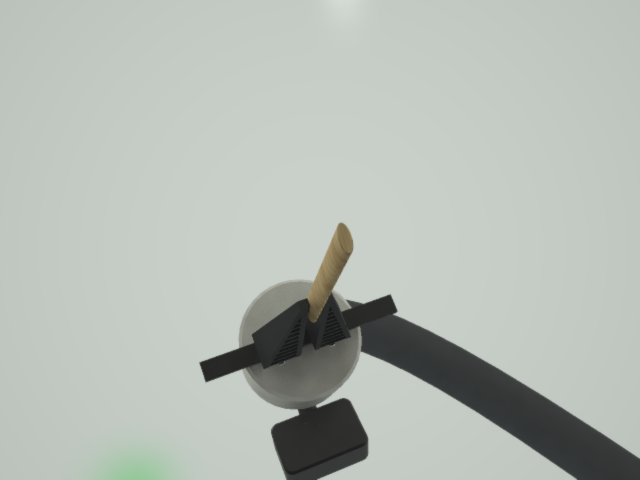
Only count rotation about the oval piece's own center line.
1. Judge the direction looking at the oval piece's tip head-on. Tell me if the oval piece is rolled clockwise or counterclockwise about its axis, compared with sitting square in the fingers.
Clockwise
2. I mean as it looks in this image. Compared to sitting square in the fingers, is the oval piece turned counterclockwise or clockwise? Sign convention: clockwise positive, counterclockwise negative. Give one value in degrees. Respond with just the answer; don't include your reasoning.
+8
